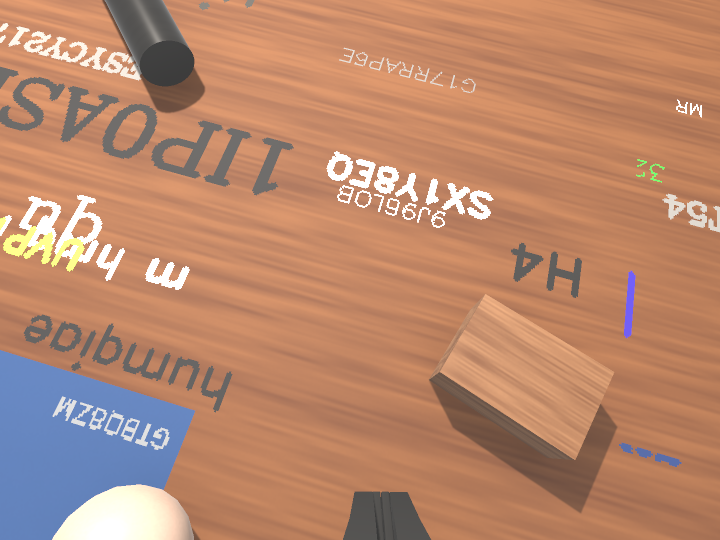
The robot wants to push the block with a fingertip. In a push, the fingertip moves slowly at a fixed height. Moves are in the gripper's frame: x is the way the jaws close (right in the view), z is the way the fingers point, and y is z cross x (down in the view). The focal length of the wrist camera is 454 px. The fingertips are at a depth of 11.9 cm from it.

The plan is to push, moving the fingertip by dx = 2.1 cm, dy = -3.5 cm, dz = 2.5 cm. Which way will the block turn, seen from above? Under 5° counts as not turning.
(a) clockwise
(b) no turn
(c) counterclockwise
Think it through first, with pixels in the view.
The push goes from (379, 506) to (452, 345).
In the view, it goes mostly up.
The center of mass is at (516, 376).
The push's line passes left of the center of mass.
Pushing up, left of the center of mass, turns it clockwise.
Answer: a
